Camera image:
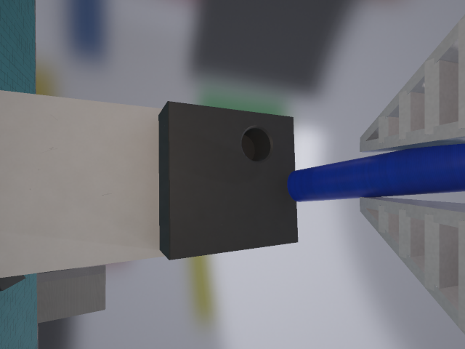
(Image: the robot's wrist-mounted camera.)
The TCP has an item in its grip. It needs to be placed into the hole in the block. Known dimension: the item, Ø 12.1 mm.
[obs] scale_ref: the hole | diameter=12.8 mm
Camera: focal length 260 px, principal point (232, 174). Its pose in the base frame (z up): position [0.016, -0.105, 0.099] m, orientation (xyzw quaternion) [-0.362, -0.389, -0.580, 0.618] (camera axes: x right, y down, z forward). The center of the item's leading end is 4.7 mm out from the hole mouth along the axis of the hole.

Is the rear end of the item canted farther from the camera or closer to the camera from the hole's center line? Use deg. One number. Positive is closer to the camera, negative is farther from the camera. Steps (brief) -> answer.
Tip at (298, 186)
30 mm back along its center line: (379, 175)
If it were straight, that would be at (370, 183)
The difference has a component of 12.1 px farther from the camera
At about 2.35 px/mm, that's 12.1 / 2.35 = 5.1 mm
Its rear end leans asin(5.1 / 30) = 10° that way, so its tip points closer to the camera
So: -10

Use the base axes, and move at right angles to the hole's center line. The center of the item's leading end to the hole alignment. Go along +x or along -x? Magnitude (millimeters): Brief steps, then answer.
Move down in the image ≈ -18.0 mm, along [0.99, 0.00, 0.15]
Move farther from the camera ≈ -12.1 mm, along [-0.15, 0.00, 0.99]
x: -18.0 × 0.99 + -12.1 × -0.15 = -16.0 mm
So: -x, 16.0 mm

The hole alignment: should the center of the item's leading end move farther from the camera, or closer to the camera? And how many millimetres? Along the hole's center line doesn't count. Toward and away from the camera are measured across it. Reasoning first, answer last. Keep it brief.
Tip at (298, 186), hole at (257, 144)
Gap along the axis ≈ 4.7 mm
Pushed straight in, it lands at (290, 186)
Its miss has a component of 25.8 px farther from the camera
Scale that way ≈ 2.14 px/mm
Offset = 25.8 / 2.14 = 12.1 mm
So: Closer, 12.1 mm

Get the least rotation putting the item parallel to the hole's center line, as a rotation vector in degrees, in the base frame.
[9, 0, 4]

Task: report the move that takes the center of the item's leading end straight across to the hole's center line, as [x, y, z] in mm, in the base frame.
[-16.0, 0.0, -14.7]

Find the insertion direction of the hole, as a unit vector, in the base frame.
[0.00, 1.00, 0.00]

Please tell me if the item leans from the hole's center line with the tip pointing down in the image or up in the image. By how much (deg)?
Down, 3°

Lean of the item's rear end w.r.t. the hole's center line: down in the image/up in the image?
Up

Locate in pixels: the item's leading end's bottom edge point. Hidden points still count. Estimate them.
(301, 201)

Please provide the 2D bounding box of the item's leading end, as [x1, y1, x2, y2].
[287, 170, 308, 201]

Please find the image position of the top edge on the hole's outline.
(254, 127)

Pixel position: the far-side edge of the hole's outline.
(271, 142)

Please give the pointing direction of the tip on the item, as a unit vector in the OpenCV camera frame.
[-0.57, 0.14, 0.81]

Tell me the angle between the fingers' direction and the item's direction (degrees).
19°

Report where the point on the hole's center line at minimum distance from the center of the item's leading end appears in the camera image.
(264, 142)
